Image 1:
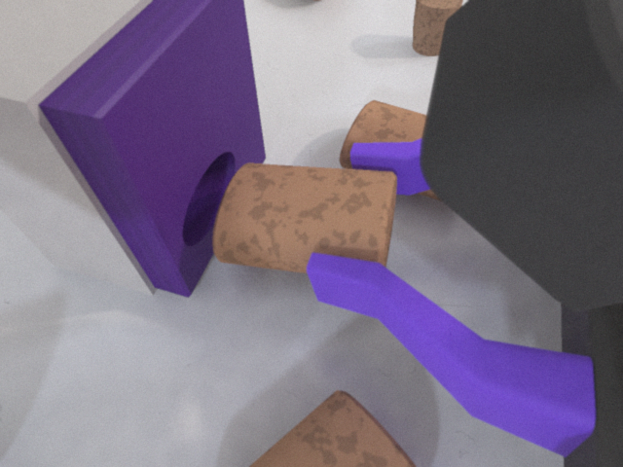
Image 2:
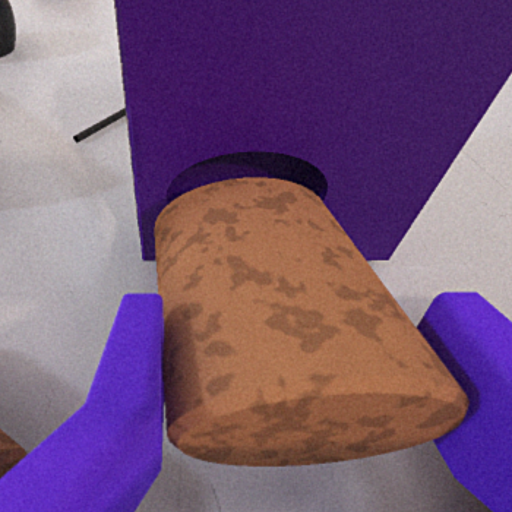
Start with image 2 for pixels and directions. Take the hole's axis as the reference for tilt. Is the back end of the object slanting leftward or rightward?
It slants rightward.
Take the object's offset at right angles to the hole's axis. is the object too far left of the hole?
yes
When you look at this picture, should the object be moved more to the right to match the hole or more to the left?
right
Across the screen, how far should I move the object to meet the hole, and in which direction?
3 mm to the right
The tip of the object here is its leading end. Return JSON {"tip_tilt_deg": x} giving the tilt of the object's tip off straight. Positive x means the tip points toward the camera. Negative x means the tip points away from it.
{"tip_tilt_deg": -6}
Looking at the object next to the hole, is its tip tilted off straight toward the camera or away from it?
Its tip is tilted off away from the camera.
